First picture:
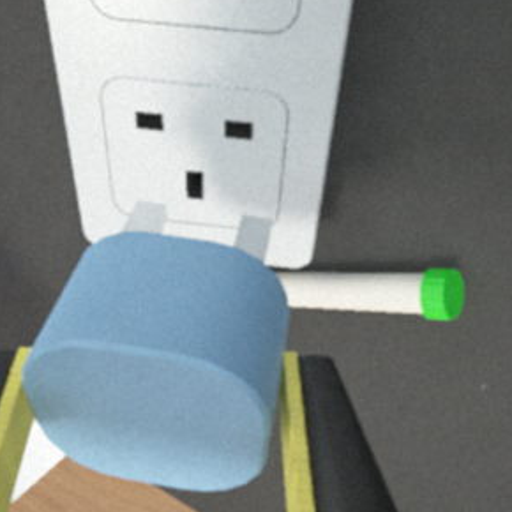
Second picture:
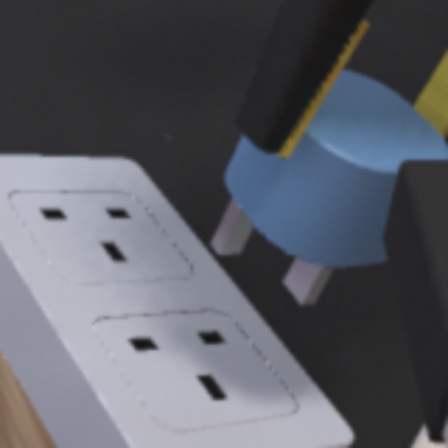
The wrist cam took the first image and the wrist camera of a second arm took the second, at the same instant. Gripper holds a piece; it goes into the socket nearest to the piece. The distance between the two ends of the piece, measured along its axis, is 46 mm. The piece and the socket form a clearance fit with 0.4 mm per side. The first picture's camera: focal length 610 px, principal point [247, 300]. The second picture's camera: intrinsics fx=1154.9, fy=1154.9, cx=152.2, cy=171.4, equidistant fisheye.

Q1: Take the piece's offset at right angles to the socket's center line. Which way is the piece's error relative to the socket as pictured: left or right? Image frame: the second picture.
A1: Right
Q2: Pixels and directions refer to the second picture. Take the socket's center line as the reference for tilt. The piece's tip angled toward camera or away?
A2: away
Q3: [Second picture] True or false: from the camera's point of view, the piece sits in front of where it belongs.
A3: False
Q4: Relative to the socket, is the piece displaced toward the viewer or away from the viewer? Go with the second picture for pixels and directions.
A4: Away from the viewer
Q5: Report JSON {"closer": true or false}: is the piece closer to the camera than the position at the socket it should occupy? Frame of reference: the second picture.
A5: {"closer": false}
